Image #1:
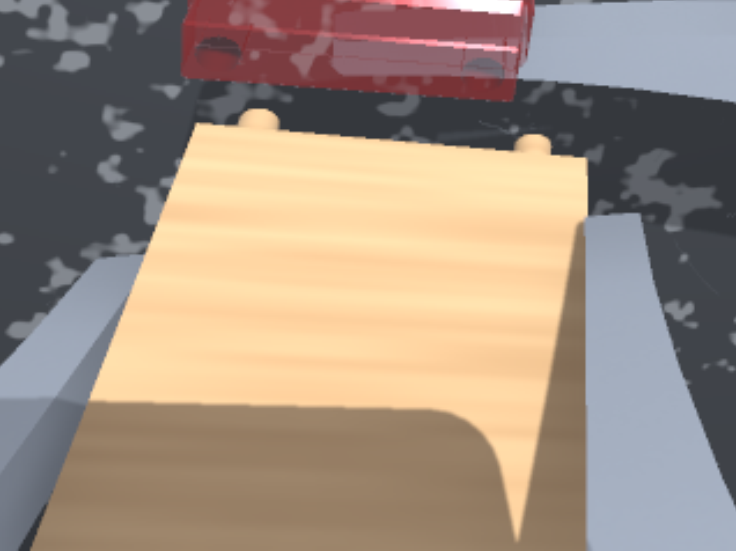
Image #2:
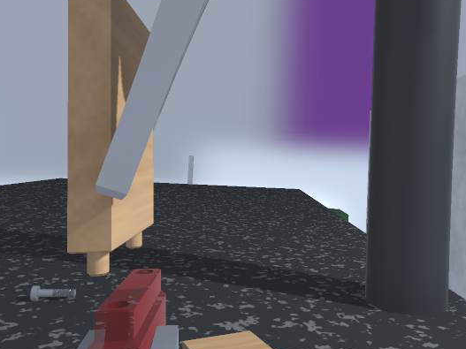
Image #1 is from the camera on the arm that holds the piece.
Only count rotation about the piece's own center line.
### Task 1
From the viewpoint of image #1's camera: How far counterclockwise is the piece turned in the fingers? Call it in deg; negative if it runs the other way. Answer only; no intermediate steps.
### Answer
-12.7
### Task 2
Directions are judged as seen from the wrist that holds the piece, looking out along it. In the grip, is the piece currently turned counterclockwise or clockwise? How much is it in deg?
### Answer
12.7 degrees clockwise
